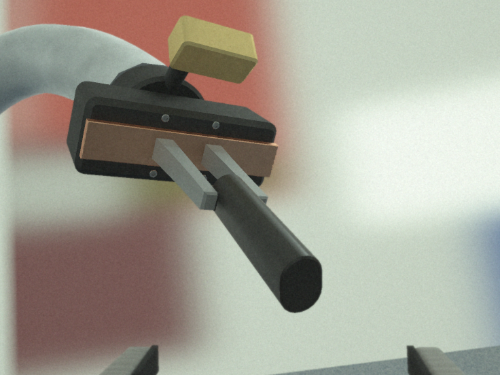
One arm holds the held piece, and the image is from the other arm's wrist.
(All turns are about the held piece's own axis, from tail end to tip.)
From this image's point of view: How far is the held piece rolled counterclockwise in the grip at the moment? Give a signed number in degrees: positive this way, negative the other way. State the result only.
18
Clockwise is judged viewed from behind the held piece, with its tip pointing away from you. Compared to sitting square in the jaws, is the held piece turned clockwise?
yes
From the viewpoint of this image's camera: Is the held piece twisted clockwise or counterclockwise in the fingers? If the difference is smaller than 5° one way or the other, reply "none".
counterclockwise
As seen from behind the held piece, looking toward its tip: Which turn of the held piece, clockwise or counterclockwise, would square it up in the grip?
counterclockwise
